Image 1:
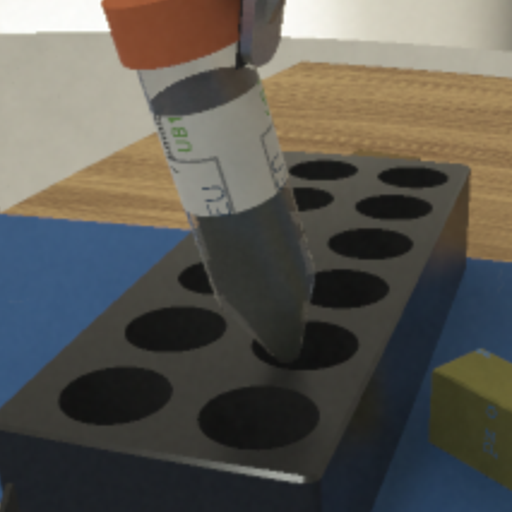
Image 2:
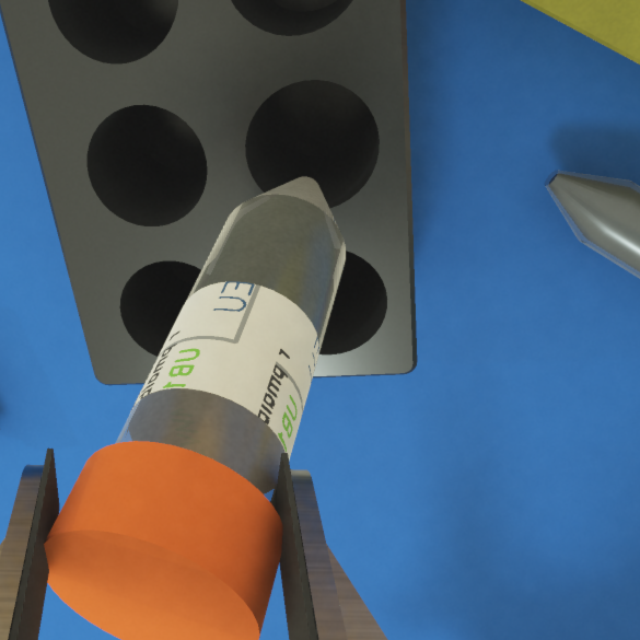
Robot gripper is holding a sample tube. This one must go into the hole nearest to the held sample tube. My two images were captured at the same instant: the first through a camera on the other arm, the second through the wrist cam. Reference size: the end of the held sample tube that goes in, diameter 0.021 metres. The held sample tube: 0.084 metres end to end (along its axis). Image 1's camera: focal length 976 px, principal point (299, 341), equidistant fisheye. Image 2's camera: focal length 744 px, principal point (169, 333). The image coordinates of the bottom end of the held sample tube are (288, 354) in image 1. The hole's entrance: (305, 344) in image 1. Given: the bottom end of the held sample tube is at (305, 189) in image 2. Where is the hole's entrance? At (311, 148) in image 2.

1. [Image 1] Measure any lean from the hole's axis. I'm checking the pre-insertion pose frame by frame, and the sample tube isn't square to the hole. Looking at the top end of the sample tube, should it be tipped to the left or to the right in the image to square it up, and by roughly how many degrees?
To the right, about 12.9°
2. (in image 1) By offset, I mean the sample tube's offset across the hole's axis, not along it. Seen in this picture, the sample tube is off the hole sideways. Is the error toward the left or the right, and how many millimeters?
Toward the left, 3.7 mm
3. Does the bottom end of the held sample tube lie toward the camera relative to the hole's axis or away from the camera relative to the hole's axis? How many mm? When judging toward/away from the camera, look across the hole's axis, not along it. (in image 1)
6.3 mm toward
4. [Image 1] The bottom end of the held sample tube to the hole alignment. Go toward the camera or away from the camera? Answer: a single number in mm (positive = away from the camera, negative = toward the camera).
6.3
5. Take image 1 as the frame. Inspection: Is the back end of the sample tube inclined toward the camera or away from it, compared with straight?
The back end is inclined 9.1° toward the camera.
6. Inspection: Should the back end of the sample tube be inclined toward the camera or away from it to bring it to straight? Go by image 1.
The back end should be inclined 9.1° away from the camera.
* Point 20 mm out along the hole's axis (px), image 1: (303, 260)
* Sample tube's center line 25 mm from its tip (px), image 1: (257, 258)
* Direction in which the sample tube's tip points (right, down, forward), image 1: [0.24, 0.78, 0.58]
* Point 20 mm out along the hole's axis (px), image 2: (304, 182)
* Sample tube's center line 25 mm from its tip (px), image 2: (273, 270)
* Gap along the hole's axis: 0.9 mm
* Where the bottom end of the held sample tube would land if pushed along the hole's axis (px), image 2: (305, 187)
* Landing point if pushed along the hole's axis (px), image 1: (288, 358)
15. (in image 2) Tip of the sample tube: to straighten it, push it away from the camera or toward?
Away
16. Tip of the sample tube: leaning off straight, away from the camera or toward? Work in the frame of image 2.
Toward
